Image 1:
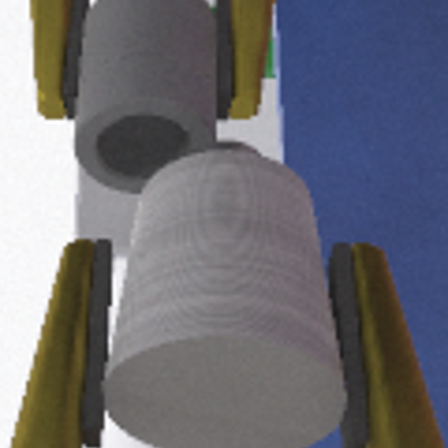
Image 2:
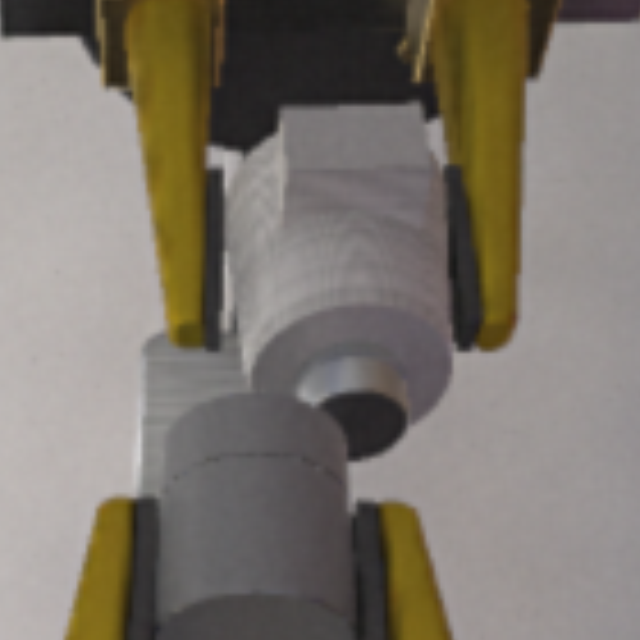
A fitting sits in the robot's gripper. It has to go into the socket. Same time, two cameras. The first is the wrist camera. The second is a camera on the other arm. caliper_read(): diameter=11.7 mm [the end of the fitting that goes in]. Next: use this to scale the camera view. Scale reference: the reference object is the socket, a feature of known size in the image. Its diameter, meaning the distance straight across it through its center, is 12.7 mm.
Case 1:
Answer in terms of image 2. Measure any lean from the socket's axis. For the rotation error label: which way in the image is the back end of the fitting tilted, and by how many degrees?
Left, 2°

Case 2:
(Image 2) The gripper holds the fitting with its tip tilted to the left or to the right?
The tip is tilted to the right.

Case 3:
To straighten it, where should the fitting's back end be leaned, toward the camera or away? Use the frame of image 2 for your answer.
It should be leaned toward the camera.

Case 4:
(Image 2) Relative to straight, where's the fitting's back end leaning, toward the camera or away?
It's leaning away from the camera.
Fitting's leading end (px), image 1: (224, 170)
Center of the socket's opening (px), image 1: (144, 150)
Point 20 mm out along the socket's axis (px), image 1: (139, 271)
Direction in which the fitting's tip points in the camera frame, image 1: [0.12, -0.81, 0.58]
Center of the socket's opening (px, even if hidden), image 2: (252, 450)
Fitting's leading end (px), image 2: (353, 427)
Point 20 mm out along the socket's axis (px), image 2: (251, 315)
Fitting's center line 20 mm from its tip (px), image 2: (340, 299)
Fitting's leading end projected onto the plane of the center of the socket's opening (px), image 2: (355, 450)
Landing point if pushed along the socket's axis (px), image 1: (224, 151)

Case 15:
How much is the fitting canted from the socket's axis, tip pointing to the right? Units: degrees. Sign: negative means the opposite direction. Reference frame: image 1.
1

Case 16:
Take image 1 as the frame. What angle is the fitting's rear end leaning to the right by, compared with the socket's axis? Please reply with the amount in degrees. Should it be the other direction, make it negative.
-1

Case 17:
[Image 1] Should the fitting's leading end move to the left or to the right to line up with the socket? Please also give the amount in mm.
11 mm left

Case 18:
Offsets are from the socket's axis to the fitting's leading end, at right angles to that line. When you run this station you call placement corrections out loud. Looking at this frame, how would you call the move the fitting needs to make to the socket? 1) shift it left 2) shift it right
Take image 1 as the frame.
1
